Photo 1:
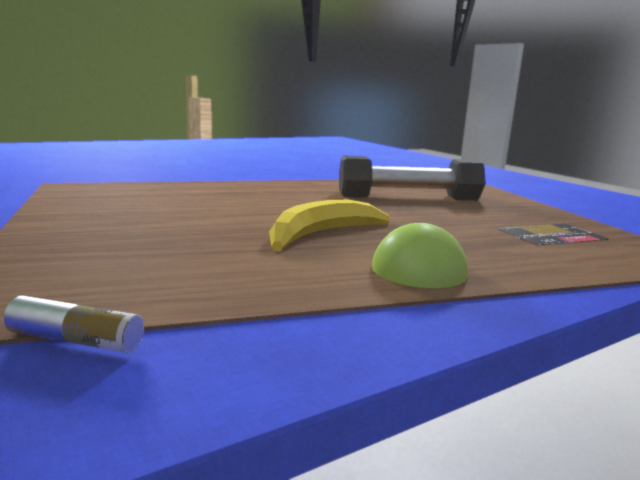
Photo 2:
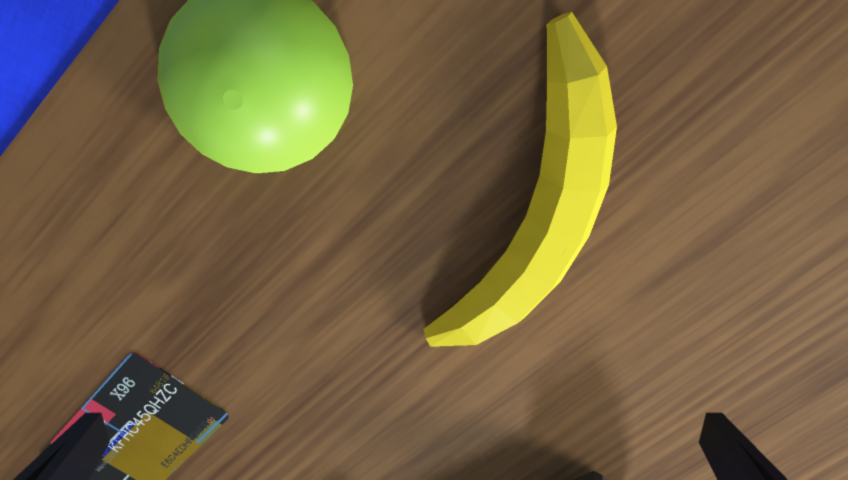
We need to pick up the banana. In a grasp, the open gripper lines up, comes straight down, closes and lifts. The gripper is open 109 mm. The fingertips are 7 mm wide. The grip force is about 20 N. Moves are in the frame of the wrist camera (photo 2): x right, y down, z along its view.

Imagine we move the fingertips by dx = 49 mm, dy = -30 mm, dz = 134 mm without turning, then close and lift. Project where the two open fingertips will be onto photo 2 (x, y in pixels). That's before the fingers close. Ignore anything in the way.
[399, 251] and [672, 251]

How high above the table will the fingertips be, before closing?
8 mm

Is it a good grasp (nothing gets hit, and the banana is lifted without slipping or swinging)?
Yes.
